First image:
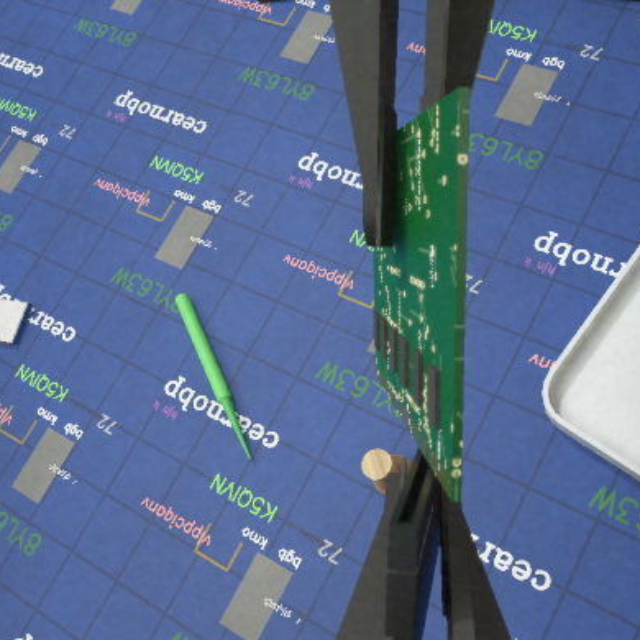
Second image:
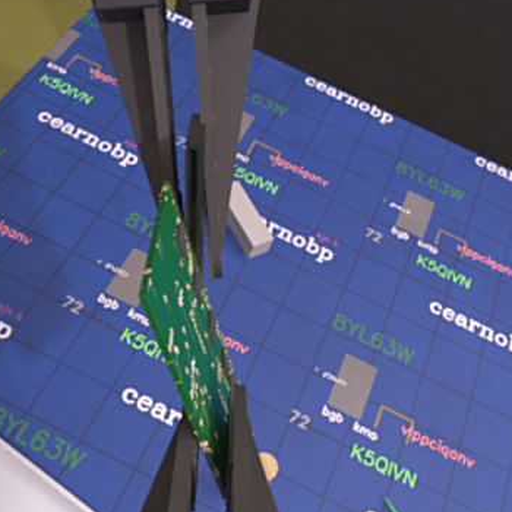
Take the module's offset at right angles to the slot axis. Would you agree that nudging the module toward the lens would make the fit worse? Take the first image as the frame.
No
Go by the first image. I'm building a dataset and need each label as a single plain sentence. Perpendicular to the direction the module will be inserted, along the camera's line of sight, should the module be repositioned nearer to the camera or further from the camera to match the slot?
It should be repositioned nearer to the camera.
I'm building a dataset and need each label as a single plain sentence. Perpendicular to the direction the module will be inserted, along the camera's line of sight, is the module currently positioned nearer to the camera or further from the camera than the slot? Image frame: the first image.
It is positioned further from the camera.
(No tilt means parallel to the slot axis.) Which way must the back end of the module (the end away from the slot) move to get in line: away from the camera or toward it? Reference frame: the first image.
Away from the camera
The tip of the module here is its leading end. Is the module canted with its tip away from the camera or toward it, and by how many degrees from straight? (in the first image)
Tip away from the camera, 3.1°
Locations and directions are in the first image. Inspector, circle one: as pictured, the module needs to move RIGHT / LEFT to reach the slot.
Right
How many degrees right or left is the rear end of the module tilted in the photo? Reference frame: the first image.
2.1° left.
